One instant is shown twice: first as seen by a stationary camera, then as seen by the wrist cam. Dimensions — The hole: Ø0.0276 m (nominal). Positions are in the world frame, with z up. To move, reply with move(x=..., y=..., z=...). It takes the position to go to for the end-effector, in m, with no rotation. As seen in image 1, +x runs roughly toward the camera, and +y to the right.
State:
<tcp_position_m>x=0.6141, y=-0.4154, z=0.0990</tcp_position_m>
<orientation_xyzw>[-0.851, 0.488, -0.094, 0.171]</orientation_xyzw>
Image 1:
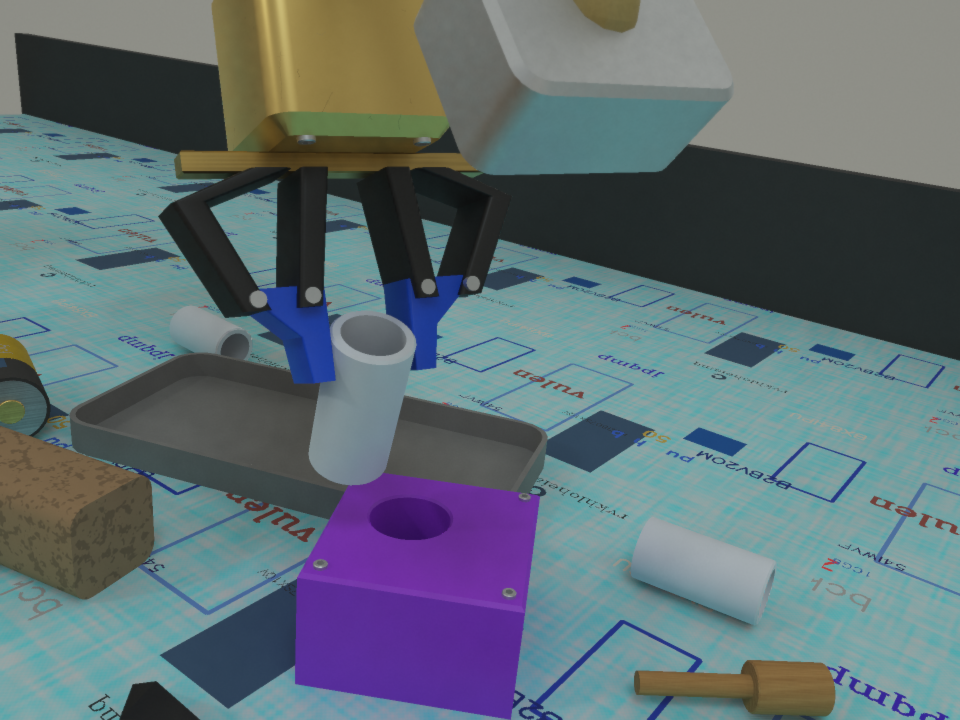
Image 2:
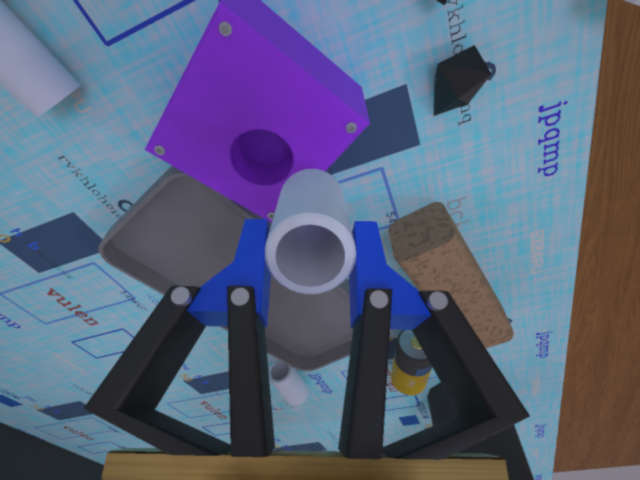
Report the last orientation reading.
[-0.851, 0.488, -0.094, 0.171]
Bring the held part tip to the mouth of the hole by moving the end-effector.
move(x=0.6047, y=-0.3948, z=0.0733)
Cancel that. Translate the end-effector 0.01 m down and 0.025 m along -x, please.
move(x=0.5891, y=-0.4154, z=0.0890)
